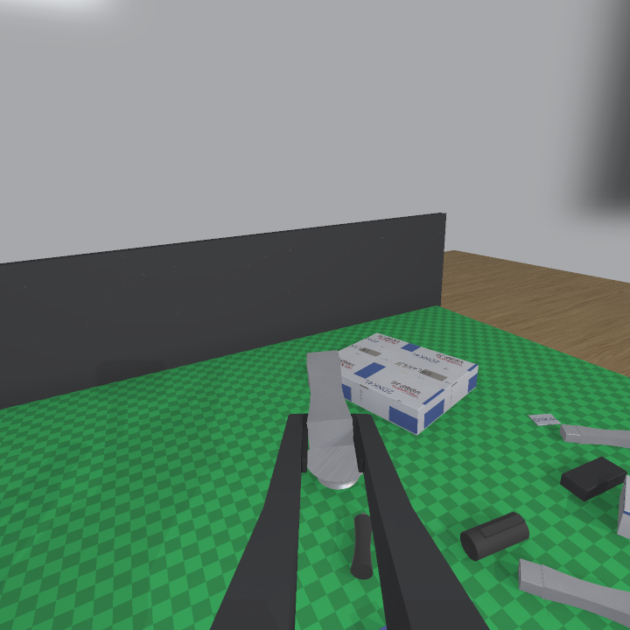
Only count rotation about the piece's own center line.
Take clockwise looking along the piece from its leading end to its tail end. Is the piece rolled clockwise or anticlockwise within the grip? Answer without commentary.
Clockwise
